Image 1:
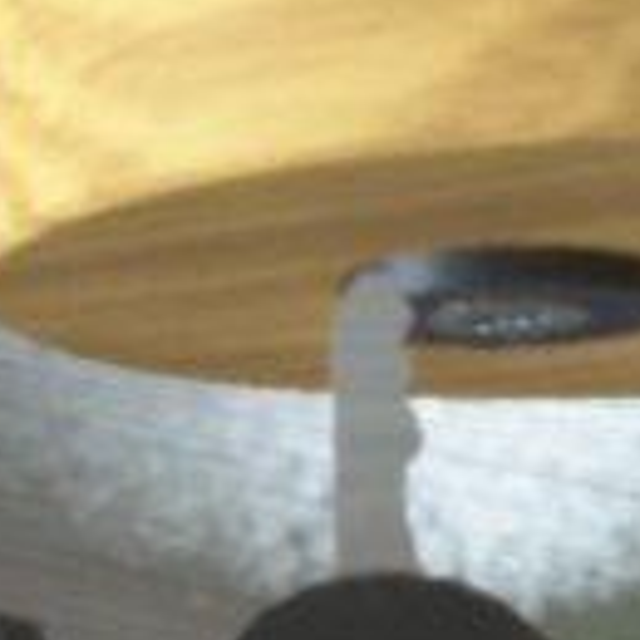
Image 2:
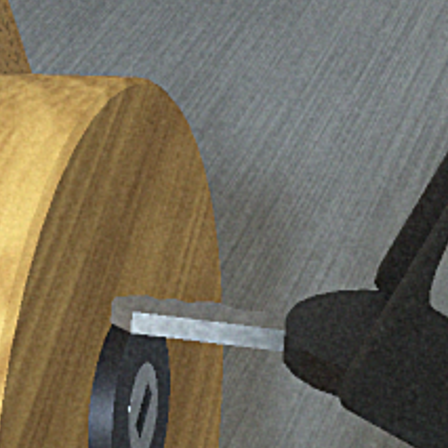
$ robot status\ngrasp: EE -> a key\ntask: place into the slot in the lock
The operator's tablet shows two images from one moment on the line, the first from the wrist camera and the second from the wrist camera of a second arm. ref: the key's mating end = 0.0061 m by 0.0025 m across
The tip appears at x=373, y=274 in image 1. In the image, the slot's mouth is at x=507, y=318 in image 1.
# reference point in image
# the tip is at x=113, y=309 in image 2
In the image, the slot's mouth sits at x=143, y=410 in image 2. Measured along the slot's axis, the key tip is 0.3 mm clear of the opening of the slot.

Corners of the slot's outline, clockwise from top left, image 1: x=457, y=320, x=539, y=309, x=557, y=316, x=477, y=326
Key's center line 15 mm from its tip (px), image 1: x=381, y=499
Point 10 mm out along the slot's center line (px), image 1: x=510, y=452
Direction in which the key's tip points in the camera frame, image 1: [-0.03, -1.00, 0.06]
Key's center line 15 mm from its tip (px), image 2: x=243, y=325
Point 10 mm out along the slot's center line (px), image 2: x=220, y=414
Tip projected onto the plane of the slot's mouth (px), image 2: x=111, y=309
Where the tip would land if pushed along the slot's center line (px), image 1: x=373, y=270

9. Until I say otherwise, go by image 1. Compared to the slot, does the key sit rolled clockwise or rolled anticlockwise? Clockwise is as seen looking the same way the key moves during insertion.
Clockwise

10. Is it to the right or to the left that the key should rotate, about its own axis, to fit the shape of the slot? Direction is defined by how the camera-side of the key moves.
Left

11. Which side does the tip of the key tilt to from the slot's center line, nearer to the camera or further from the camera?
Nearer

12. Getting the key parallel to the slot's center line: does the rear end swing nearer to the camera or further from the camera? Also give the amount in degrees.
5° nearer

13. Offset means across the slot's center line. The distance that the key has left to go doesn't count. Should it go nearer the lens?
No

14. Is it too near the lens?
Yes
